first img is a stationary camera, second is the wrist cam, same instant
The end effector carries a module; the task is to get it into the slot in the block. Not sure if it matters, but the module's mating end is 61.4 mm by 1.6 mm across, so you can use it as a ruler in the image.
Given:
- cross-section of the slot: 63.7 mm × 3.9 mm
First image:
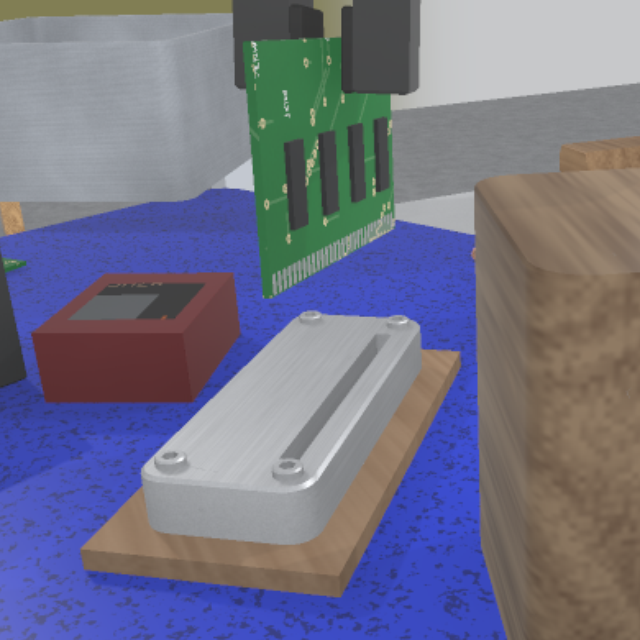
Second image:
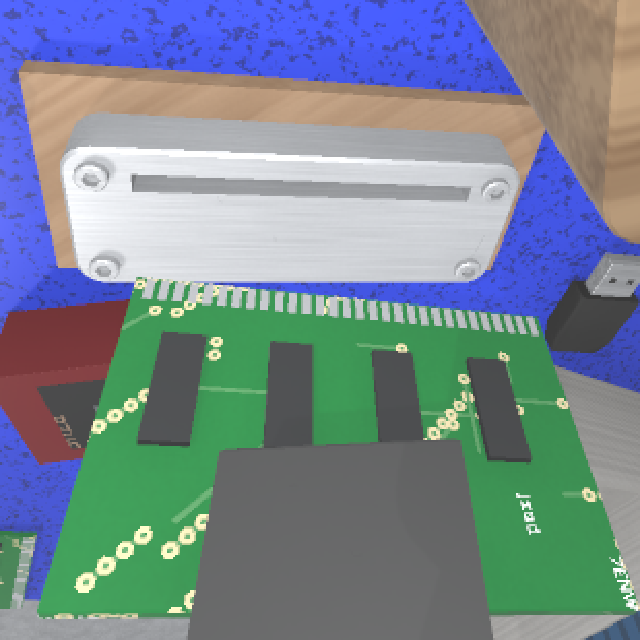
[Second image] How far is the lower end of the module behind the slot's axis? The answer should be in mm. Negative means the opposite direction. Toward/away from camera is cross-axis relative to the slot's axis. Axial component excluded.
-2
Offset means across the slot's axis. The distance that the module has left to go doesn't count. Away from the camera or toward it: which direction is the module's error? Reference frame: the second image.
Toward the camera.
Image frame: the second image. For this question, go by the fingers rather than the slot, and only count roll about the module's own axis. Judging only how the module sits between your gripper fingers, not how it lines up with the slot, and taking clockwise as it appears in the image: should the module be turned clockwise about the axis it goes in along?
No
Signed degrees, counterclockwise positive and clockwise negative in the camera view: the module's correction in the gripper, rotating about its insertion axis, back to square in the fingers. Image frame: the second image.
14°
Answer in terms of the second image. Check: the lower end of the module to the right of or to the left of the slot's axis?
right
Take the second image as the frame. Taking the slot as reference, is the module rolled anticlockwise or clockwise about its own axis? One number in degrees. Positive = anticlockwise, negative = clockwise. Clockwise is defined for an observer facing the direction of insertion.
-4
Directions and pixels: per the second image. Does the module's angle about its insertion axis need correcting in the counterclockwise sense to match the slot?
Yes.
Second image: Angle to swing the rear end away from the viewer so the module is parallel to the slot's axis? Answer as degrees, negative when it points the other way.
1
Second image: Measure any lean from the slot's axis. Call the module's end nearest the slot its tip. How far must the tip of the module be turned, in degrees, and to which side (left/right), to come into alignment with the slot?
4 degrees, left
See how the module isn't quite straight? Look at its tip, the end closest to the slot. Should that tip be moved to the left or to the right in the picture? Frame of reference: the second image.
Left
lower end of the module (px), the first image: (338, 258)
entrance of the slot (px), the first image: (342, 388)
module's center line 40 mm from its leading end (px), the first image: (326, 44)
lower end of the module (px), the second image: (349, 300)
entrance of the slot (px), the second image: (310, 189)
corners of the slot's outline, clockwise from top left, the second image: (130, 174), (471, 186), (466, 201), (132, 191)
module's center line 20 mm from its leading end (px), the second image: (356, 421)
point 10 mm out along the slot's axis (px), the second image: (313, 224)
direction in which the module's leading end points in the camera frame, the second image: [-0.08, -0.62, 0.78]
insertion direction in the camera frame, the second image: [-0.15, -0.62, 0.77]
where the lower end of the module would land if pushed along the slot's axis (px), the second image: (331, 179)
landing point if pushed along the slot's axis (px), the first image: (348, 396)
